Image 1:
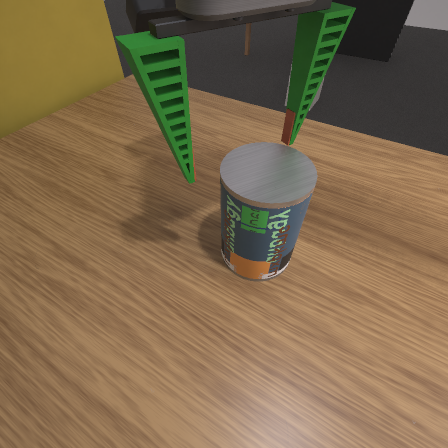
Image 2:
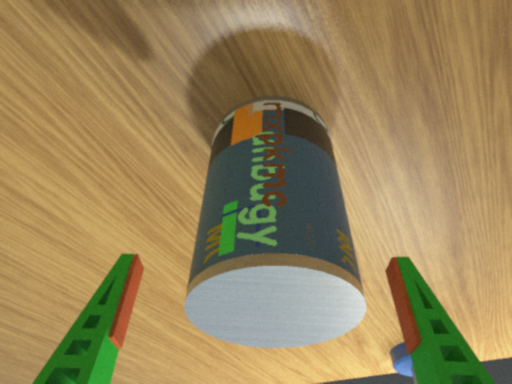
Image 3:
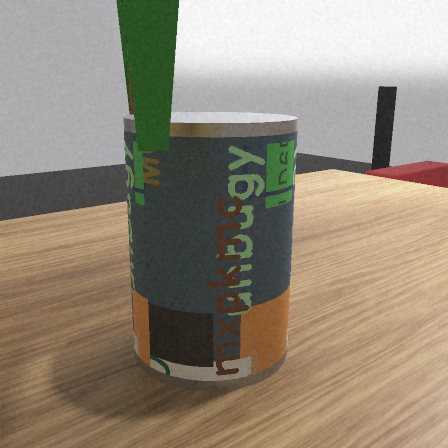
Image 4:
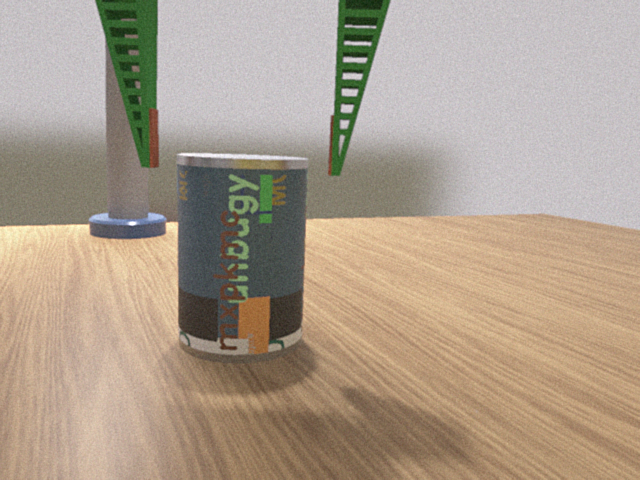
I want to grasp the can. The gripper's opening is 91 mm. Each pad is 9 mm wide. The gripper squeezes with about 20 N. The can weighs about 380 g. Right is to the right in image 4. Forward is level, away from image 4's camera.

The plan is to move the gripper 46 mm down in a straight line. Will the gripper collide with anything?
No.
